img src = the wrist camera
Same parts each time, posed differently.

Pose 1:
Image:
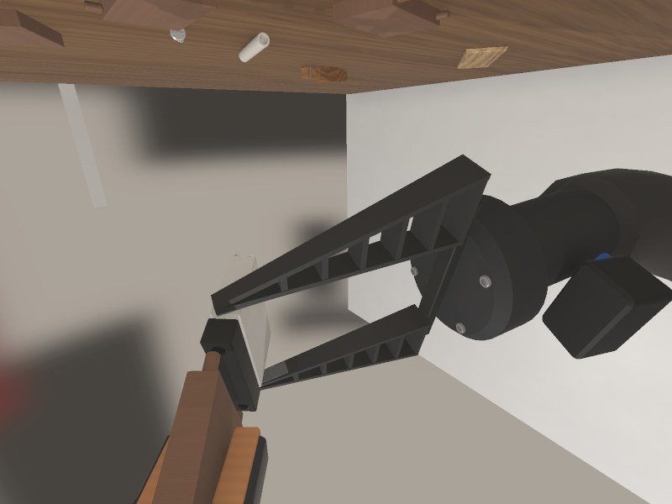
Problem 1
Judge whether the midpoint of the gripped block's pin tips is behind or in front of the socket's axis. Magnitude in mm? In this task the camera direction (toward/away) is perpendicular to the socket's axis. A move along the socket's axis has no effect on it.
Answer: 4 mm in front
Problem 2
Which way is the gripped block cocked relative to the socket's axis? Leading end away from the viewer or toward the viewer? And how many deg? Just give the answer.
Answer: 1.8° away
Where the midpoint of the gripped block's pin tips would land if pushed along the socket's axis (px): (229, 377)
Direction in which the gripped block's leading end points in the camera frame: [-0.06, -0.70, 0.71]

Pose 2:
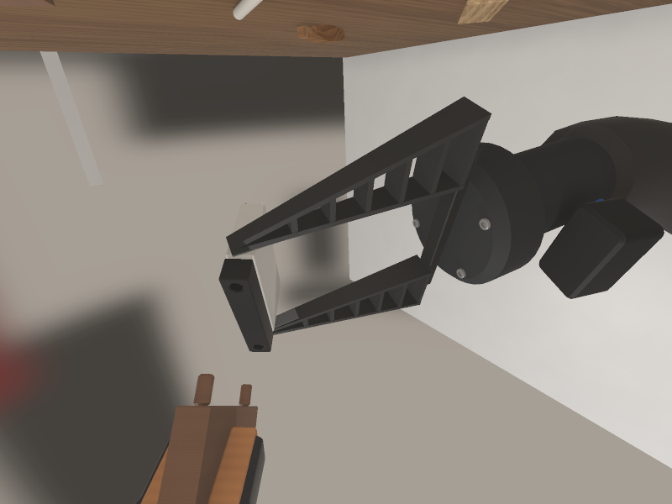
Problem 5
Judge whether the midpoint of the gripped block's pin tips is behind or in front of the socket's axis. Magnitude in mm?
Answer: 4 mm in front
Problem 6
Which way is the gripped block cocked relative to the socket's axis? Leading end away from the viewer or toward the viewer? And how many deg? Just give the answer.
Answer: 15.6° toward
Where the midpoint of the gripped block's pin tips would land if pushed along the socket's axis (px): (244, 315)
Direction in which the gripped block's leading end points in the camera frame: [0.02, -0.91, 0.42]

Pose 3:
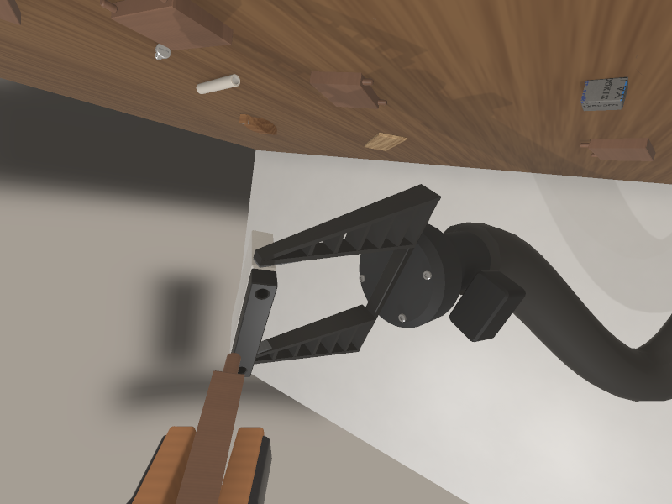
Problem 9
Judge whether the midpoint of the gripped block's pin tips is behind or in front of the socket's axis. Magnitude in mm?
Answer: 1 mm in front
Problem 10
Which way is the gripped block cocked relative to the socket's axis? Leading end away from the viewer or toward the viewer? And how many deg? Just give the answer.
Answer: 10.9° toward
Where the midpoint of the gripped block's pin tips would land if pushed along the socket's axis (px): (232, 334)
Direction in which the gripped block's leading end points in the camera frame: [0.01, -0.70, 0.72]

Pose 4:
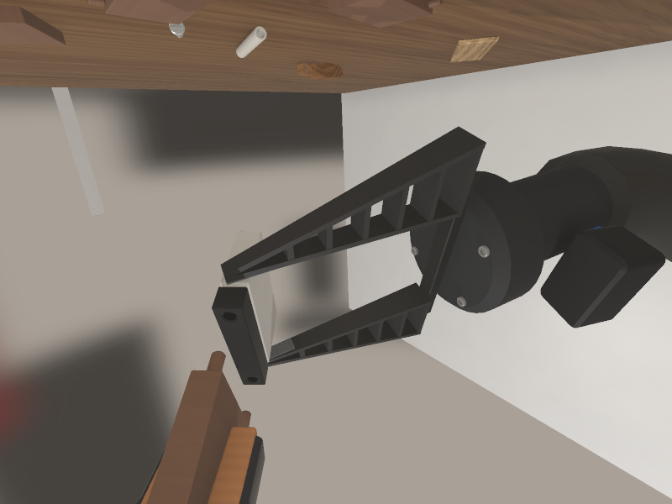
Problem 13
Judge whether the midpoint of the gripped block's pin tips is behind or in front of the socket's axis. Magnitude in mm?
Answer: 0 mm
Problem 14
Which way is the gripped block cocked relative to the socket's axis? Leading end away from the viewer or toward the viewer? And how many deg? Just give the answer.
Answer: 0.0°
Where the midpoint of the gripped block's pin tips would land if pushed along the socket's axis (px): (242, 352)
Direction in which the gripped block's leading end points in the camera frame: [0.01, -0.70, 0.72]

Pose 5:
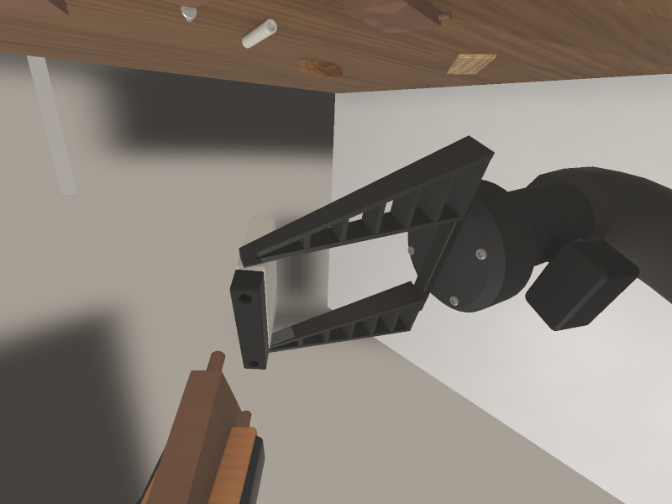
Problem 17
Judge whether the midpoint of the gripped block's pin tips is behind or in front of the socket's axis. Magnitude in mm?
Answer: 2 mm behind
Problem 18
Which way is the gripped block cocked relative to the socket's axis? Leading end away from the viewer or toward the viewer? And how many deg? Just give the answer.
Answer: 0.0°
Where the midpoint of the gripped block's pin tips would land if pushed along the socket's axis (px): (245, 337)
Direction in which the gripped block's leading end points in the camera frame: [0.01, -0.70, 0.72]

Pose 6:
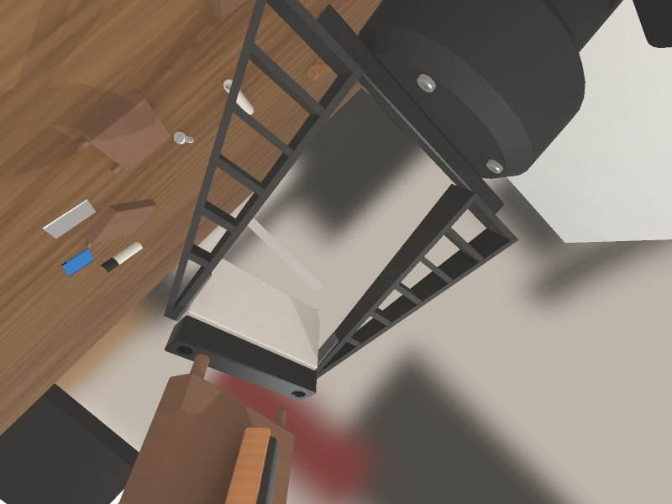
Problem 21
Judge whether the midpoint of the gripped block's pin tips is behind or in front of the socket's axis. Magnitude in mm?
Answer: 2 mm behind
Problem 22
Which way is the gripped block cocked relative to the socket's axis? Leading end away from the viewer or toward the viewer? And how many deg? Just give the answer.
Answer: 2.3° toward
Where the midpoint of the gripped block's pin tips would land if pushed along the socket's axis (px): (249, 377)
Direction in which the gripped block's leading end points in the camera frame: [0.05, -0.71, 0.70]

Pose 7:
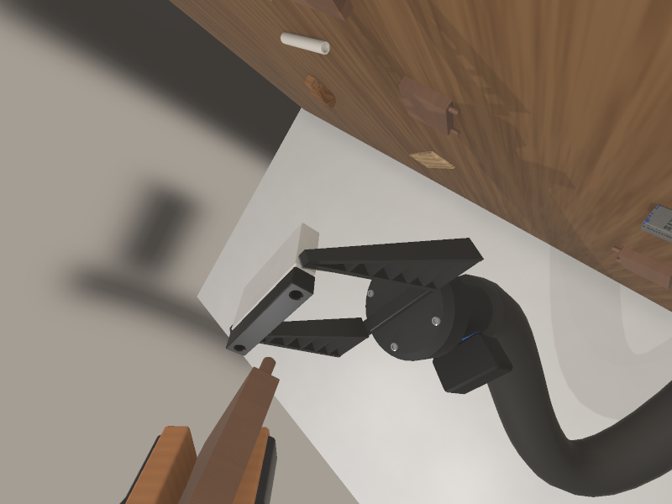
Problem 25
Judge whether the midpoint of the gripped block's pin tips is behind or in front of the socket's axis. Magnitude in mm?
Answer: 2 mm behind
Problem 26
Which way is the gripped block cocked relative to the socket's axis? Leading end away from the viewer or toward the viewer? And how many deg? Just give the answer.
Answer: 5.4° away
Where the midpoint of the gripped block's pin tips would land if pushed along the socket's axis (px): (262, 327)
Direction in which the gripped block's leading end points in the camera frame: [0.19, -0.53, 0.83]

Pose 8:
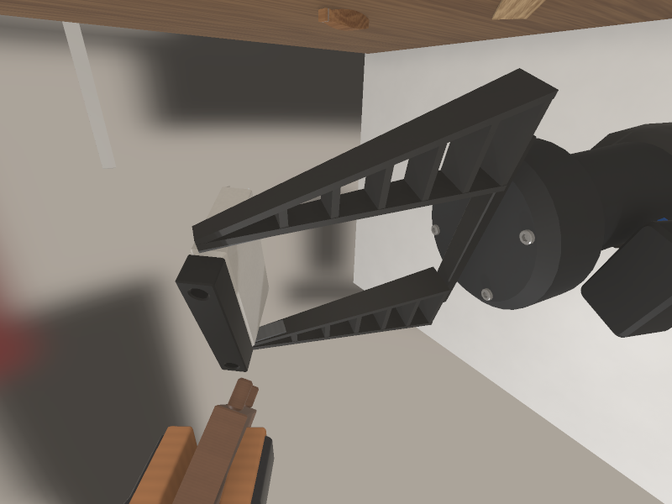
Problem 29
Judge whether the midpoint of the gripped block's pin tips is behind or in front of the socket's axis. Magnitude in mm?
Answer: 14 mm behind
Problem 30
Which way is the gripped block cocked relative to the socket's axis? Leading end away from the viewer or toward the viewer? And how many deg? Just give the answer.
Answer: 17.1° toward
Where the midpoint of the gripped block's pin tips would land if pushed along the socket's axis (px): (256, 363)
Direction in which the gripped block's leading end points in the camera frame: [0.30, -0.85, 0.44]
